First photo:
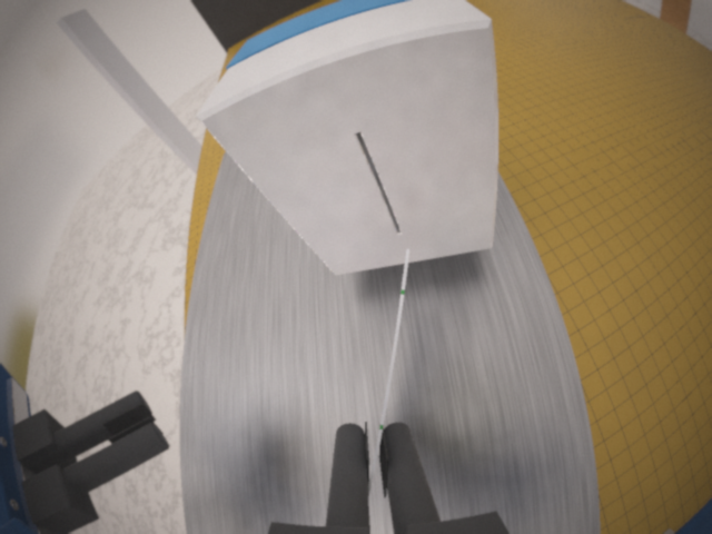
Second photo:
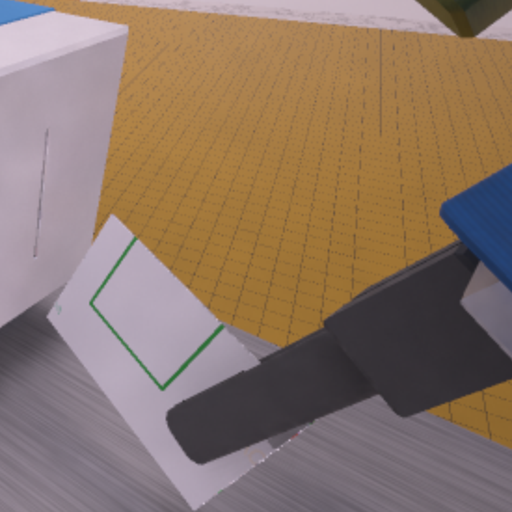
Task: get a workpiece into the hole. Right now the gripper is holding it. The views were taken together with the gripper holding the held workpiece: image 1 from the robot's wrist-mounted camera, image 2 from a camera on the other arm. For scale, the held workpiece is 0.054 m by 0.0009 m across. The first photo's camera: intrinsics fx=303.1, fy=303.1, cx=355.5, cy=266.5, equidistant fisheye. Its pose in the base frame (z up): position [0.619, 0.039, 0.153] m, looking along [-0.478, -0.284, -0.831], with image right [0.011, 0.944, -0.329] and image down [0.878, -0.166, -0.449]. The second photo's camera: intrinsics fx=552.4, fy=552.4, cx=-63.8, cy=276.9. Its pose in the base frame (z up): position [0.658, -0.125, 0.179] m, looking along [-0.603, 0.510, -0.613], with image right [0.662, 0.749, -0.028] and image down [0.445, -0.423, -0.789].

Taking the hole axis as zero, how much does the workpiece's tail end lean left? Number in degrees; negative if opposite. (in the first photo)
12
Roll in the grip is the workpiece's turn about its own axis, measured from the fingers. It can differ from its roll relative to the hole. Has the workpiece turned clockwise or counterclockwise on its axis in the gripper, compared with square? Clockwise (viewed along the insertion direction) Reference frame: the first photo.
counterclockwise
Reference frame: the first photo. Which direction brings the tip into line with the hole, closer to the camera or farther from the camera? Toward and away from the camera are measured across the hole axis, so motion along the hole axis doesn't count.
closer
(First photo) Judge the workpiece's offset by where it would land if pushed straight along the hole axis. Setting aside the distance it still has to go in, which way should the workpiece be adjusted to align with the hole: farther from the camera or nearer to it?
Nearer
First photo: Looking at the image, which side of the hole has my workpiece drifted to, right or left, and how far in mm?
Right, 5.4 mm
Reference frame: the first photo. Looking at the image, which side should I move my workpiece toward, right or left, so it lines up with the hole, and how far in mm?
Left, 5.4 mm
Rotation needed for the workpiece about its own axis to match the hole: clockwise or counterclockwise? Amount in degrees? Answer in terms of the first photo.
13° counterclockwise
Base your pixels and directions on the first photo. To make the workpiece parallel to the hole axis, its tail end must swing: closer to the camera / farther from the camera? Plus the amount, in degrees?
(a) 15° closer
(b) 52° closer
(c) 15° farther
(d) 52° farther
a
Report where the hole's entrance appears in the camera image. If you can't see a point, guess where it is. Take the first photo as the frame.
[383, 192]
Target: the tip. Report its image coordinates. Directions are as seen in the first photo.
[405, 268]
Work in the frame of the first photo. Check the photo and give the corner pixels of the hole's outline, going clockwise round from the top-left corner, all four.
[356, 136], [361, 135], [400, 232], [397, 233]
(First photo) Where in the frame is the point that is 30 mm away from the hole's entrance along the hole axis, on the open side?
[389, 267]
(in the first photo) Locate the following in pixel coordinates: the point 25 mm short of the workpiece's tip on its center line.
[396, 333]
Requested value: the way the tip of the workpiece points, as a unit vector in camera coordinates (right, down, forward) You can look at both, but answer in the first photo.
[0.16, -0.97, 0.20]
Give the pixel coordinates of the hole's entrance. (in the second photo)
[41, 198]
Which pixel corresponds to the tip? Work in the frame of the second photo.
[77, 269]
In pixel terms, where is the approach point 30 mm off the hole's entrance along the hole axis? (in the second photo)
[109, 230]
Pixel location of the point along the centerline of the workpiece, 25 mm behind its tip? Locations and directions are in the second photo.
[118, 317]
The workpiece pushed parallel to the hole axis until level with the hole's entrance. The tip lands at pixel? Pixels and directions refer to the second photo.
[38, 248]
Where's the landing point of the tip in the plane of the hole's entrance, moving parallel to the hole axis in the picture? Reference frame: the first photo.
[401, 228]
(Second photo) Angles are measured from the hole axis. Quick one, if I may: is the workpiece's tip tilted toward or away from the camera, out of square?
Away
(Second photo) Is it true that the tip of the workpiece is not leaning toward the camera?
Yes
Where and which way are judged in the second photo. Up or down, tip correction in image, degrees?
Down 19°
